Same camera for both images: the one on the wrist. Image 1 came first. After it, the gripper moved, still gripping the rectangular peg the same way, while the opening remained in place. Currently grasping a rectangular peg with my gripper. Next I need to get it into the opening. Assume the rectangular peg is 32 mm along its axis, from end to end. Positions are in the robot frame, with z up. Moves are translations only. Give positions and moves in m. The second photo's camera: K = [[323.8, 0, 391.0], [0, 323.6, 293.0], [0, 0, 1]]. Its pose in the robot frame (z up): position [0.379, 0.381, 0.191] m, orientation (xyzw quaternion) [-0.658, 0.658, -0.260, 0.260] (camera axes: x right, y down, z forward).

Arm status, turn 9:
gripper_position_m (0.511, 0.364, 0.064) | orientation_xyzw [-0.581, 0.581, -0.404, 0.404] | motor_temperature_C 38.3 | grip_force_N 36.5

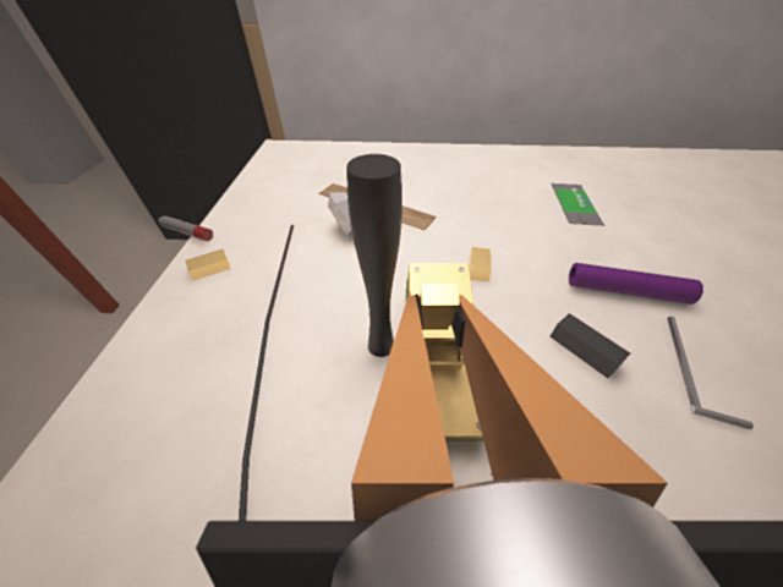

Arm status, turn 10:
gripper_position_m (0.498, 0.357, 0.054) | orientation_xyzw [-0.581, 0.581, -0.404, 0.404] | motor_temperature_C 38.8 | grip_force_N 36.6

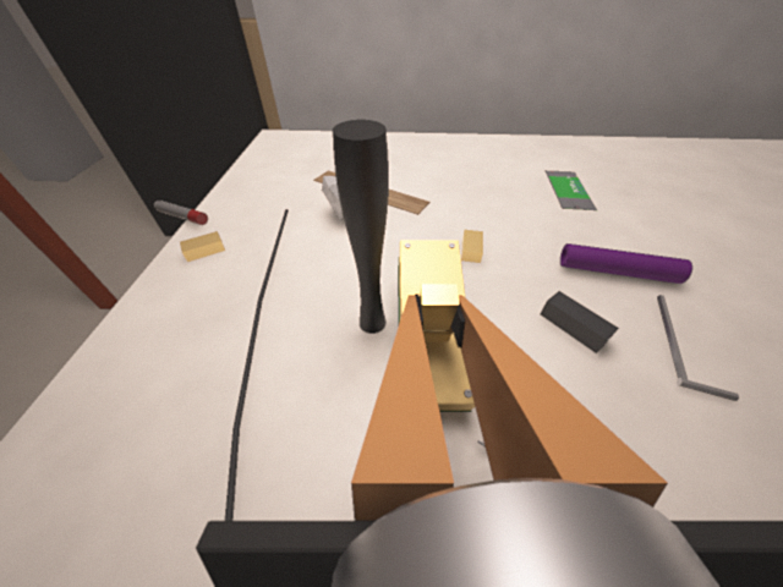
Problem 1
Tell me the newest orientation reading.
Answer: [-0.581, 0.581, -0.404, 0.404]
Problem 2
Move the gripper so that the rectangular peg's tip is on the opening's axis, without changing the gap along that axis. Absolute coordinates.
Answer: (0.498, 0.357, 0.054)
